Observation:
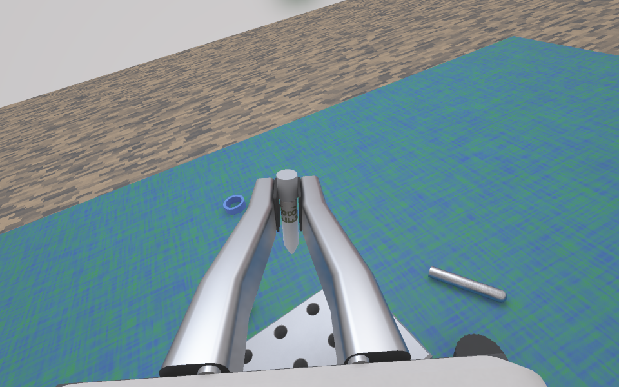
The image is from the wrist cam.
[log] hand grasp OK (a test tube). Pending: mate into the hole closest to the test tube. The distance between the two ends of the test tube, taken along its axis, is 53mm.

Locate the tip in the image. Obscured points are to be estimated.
(292, 252)

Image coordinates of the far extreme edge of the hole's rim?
(311, 303)

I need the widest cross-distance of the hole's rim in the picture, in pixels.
13 px

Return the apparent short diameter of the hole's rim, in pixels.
12 px

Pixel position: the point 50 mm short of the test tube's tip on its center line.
(287, 179)

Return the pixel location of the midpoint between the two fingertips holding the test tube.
(288, 194)

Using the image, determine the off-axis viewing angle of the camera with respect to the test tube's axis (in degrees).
45°

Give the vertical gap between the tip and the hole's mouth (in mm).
64.5 mm

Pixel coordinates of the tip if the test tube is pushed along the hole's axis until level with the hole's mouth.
(311, 308)

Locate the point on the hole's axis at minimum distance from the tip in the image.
(293, 253)

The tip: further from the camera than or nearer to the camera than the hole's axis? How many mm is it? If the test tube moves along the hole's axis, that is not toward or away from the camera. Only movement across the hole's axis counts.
Further, 1.1 mm

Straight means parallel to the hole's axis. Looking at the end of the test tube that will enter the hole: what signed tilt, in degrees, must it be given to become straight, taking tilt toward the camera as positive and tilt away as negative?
-4°

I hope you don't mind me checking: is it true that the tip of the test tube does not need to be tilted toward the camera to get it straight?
Yes

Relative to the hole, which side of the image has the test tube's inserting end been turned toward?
Left

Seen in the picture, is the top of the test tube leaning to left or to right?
right
